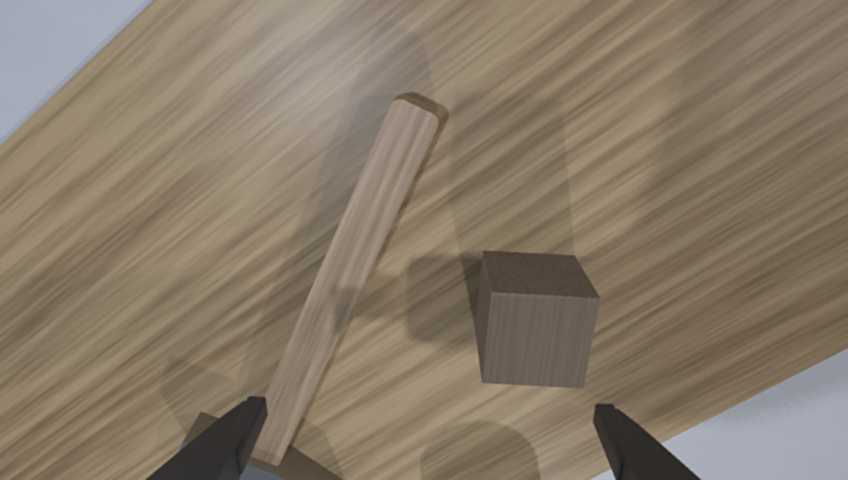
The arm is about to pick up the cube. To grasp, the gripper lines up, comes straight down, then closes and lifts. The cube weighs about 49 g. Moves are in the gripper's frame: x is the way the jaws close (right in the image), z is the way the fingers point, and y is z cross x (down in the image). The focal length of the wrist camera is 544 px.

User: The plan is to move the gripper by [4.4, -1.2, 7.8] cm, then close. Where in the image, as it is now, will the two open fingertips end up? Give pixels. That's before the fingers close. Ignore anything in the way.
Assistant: [415, 269] and [649, 273]

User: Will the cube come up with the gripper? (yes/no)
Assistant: yes

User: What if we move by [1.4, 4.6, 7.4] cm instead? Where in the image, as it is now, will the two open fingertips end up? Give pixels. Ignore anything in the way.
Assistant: [352, 384] and [568, 388]

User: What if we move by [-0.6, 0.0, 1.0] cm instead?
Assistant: [257, 385] and [565, 391]

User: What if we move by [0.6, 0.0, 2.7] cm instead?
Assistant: [304, 357] and [588, 363]

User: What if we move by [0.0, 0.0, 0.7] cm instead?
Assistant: [273, 391] and [587, 398]
